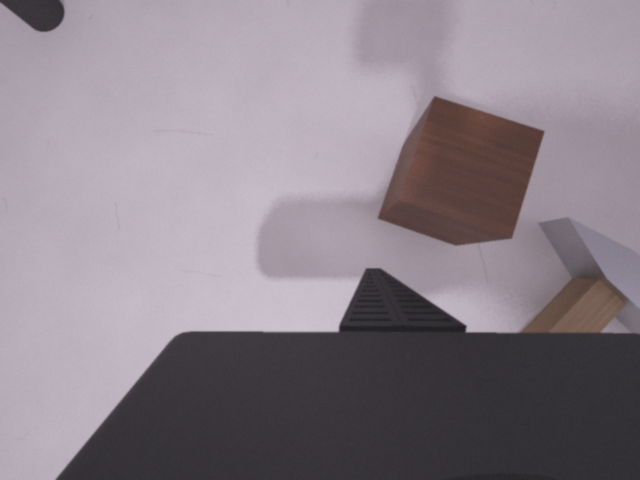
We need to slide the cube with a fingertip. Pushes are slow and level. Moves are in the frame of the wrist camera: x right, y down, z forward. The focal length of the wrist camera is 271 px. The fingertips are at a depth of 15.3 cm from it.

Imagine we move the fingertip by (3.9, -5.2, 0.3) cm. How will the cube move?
It slides along with almost no turn.
